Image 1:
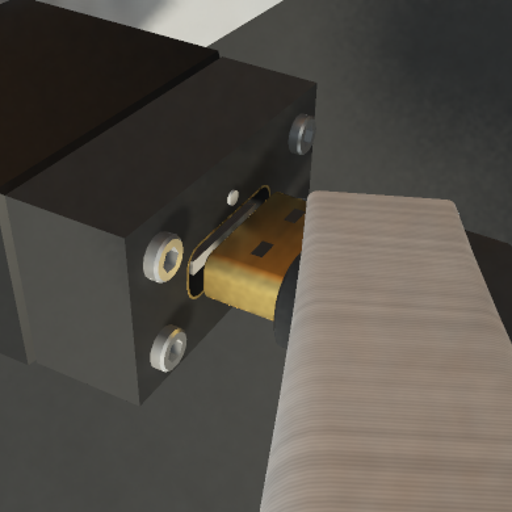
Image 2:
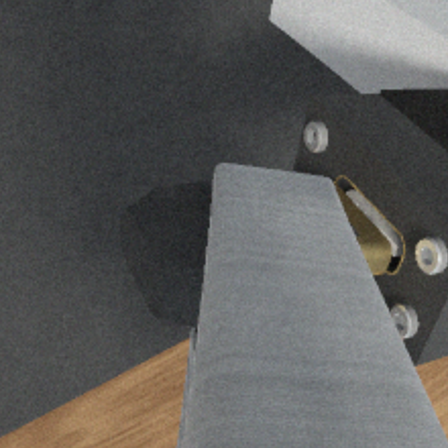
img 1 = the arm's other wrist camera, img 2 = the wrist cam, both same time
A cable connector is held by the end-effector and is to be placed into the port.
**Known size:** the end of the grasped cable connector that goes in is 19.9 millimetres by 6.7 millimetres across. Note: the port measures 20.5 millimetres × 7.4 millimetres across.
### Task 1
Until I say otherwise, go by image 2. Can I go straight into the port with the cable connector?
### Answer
Yes. It's lined up and straight, so guide it straight in.
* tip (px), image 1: (243, 241)
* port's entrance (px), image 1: (231, 239)
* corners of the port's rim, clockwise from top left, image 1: (187, 256), (269, 180), (267, 225), (189, 304)
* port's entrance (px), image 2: (365, 223)
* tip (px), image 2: (357, 226)
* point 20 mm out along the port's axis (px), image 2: (261, 240)
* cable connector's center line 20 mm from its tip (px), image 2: (251, 243)
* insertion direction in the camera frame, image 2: [0.90, -0.16, 0.42]
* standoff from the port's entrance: 1.7 mm
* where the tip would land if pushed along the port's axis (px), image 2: (365, 224)
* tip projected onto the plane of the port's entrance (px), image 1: (231, 237)
